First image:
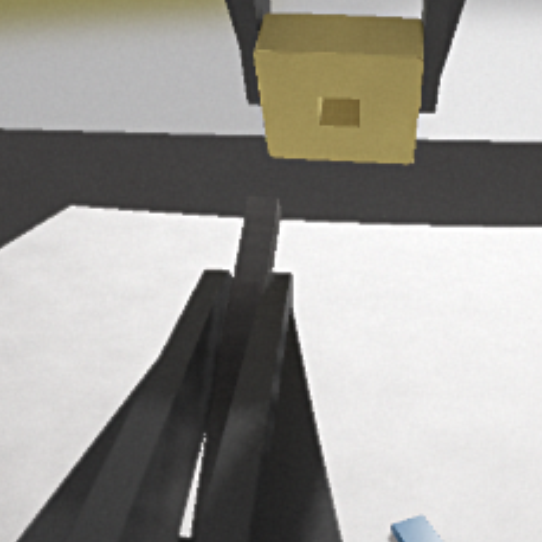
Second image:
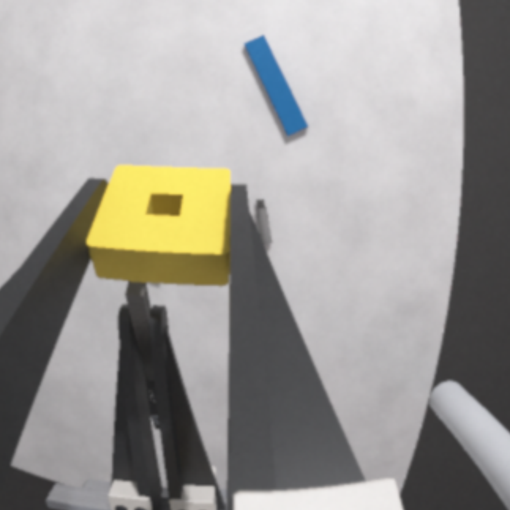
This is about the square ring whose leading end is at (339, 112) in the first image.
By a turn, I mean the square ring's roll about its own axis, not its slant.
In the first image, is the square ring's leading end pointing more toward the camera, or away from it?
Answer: toward
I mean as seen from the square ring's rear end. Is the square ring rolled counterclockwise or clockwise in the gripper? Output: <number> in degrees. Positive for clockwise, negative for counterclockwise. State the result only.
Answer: 0
